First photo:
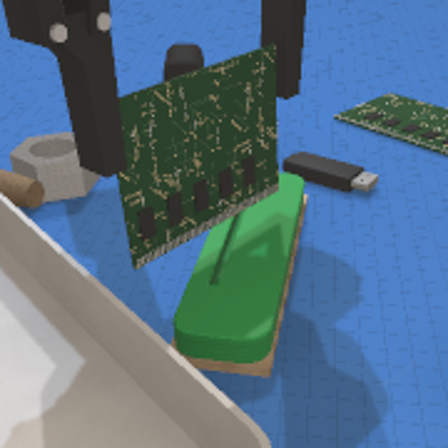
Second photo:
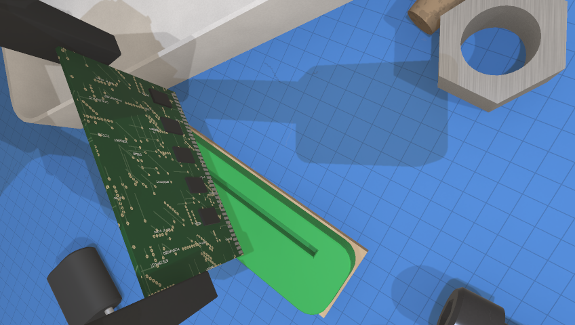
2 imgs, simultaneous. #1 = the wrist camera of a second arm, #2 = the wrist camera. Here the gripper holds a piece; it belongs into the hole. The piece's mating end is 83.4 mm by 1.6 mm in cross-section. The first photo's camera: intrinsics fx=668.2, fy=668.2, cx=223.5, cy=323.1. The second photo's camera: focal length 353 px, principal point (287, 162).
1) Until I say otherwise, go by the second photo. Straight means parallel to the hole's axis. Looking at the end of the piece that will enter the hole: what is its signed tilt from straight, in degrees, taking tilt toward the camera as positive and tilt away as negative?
-4°
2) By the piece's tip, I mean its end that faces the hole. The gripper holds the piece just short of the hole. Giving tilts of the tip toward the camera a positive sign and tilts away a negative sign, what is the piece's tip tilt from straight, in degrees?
-4°
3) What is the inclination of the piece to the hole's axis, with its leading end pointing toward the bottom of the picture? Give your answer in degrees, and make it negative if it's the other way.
2
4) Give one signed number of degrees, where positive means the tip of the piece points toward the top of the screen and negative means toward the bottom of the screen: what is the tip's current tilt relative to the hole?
-2
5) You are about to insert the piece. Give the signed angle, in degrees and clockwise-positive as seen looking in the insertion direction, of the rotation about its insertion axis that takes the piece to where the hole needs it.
-31°
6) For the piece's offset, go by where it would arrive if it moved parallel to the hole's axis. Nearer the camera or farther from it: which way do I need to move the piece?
Nearer the camera.
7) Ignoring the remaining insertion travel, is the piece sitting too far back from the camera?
Yes.
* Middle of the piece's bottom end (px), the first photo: (212, 226)
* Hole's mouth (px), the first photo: (233, 229)
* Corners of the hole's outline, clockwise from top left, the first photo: (245, 184), (253, 185), (217, 284), (208, 283)
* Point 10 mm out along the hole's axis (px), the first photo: (233, 208)
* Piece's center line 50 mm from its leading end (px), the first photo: (200, 100)
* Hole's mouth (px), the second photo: (241, 199)
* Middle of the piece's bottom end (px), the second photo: (206, 170)
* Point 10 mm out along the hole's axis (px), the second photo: (230, 200)
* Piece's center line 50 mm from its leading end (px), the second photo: (124, 164)
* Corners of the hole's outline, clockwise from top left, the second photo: (181, 149), (317, 250), (312, 257), (178, 155)
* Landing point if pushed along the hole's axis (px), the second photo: (219, 170)
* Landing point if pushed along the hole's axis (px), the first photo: (213, 249)
